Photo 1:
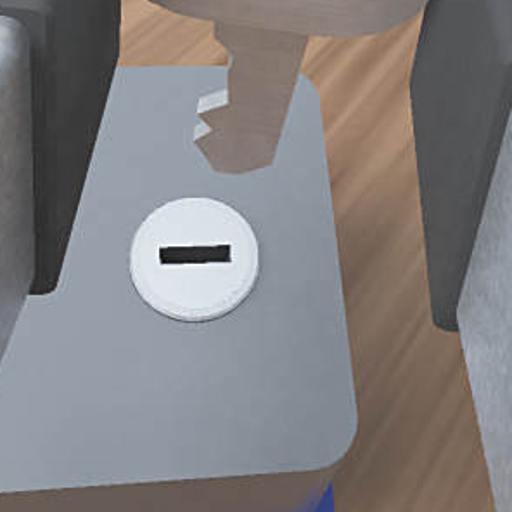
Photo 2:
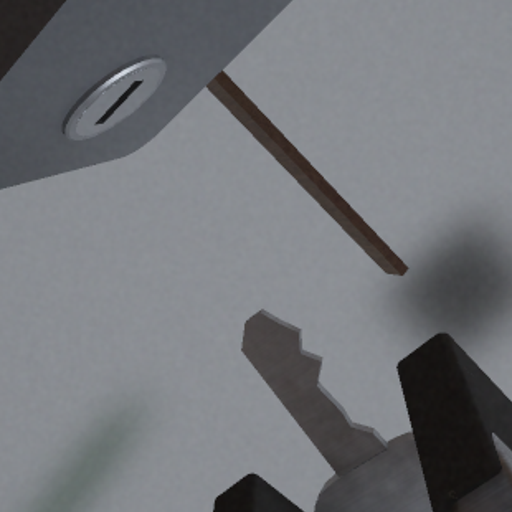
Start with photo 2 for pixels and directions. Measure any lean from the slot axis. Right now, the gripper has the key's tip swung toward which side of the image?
Right
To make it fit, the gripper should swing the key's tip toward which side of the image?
Left
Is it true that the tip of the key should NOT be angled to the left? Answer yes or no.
no
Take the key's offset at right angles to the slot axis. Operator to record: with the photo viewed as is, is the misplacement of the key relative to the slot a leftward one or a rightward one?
Leftward
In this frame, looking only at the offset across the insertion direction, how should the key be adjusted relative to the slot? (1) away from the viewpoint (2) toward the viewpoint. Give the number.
1
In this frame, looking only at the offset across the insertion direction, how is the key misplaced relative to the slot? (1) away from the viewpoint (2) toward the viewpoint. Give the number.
2
